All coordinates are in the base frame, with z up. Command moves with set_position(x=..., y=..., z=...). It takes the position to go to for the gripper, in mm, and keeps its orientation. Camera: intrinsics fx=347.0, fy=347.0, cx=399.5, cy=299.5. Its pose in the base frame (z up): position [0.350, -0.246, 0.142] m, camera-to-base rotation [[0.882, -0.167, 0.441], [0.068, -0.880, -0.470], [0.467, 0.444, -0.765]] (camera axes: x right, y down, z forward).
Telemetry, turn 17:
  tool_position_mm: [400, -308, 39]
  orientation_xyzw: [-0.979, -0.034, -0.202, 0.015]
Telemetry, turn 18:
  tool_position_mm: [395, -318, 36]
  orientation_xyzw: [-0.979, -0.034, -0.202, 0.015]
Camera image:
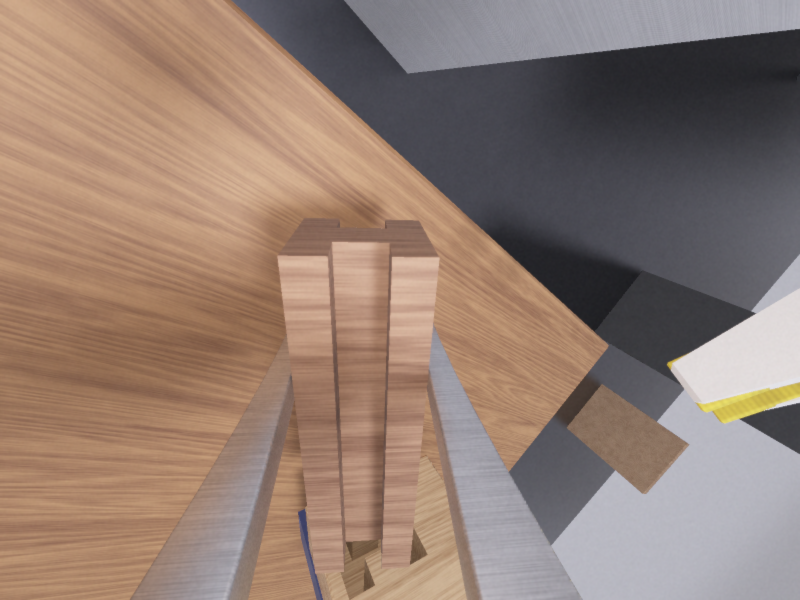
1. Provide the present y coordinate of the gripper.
-318 mm
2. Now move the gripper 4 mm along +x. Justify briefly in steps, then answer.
Now at [395, -318, 36]
Move by [4, 0, 0]
x: 395 + 4 = 399
y: -318 + 0 = -318
z: 36 + 0 = 36
So: set_position(x=399, y=-318, z=36)
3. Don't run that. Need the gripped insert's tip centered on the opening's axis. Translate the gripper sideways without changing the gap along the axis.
set_position(x=400, y=-318, z=36)
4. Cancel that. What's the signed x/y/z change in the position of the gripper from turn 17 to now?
[-5, -10, -3]
